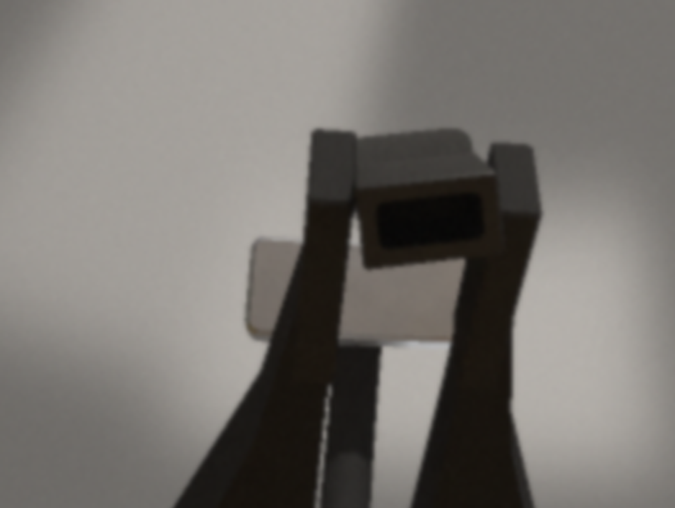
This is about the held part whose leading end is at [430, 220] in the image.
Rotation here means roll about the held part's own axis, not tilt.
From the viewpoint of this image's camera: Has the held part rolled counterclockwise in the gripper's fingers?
Yes
